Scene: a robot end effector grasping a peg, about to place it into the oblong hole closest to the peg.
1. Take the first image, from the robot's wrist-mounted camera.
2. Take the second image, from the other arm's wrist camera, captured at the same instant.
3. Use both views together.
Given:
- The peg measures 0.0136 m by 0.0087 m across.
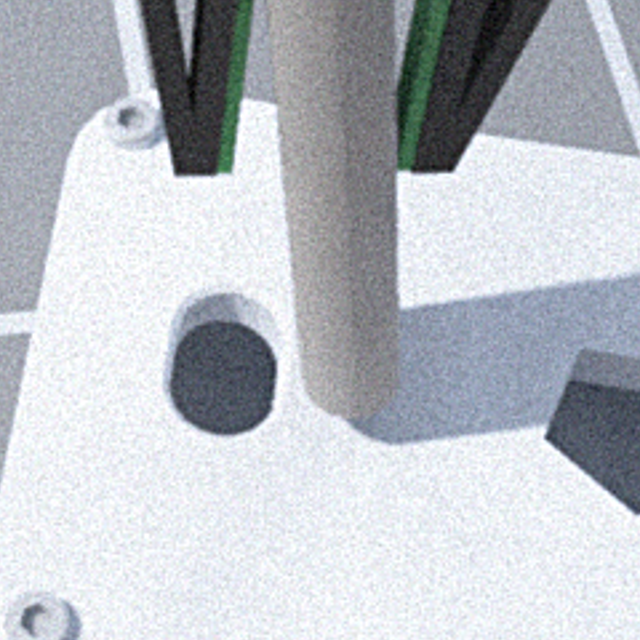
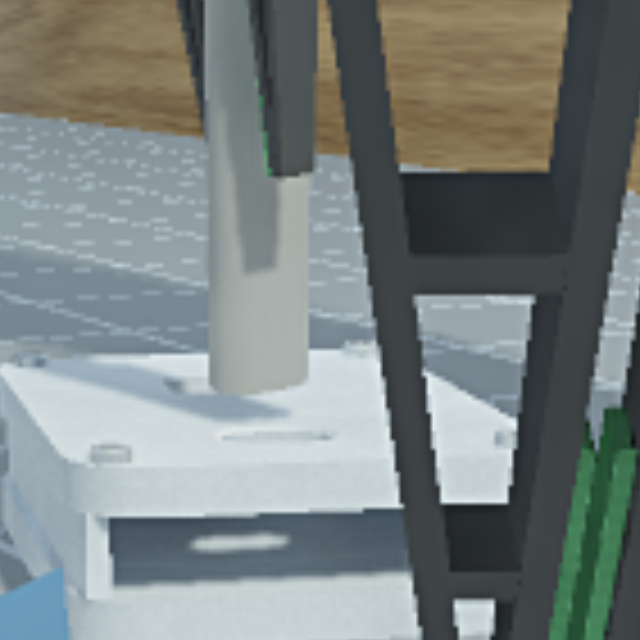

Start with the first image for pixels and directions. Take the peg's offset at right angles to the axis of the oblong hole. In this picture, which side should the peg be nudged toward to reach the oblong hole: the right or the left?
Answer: It should be nudged toward the left.
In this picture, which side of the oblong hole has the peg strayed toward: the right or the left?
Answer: It has strayed toward the right.
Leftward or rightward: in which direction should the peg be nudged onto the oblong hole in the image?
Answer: Leftward
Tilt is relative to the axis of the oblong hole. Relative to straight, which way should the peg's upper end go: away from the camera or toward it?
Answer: Its upper end should go toward the camera.
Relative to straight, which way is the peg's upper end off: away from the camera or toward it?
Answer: Its upper end is off away from the camera.
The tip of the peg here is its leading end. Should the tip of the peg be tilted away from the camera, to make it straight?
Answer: Yes
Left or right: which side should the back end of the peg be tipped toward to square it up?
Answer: Right
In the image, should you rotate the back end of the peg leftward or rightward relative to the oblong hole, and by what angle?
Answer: Rightward, 10°
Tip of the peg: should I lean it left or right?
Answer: Left.
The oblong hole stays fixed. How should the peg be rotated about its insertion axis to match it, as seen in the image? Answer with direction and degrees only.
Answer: clockwise 11 degrees
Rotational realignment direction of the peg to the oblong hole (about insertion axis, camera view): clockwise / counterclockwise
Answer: clockwise
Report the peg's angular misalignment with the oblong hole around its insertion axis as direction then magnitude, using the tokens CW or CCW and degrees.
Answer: CCW 11
